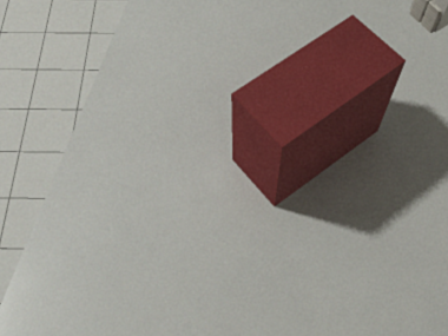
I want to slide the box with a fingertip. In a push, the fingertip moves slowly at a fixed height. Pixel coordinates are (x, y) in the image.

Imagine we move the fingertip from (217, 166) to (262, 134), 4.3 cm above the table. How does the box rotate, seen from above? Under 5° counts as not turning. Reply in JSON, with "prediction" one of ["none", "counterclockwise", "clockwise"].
{"prediction": "none"}
